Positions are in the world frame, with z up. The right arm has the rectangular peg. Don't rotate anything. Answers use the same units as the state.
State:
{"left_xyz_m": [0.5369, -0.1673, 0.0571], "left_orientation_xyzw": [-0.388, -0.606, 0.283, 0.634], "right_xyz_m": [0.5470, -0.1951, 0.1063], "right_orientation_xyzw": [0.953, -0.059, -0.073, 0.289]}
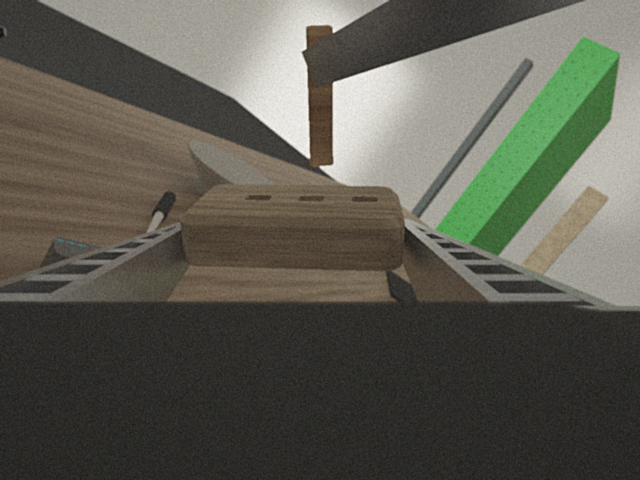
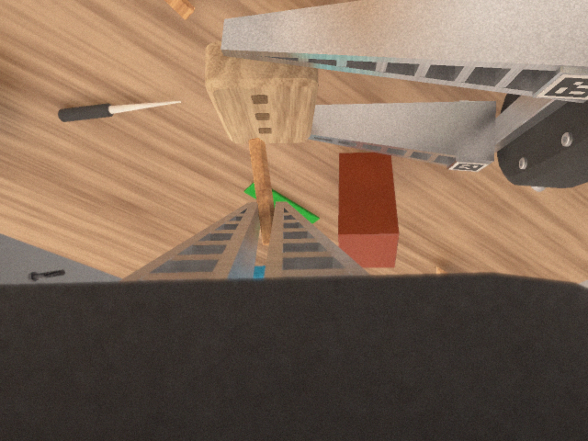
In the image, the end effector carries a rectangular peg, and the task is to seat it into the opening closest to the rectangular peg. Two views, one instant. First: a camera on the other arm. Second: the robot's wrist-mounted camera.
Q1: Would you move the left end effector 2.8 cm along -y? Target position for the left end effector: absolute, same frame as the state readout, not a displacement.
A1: [0.5369, -0.1953, 0.0571]
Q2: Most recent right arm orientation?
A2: [0.953, -0.059, -0.073, 0.289]
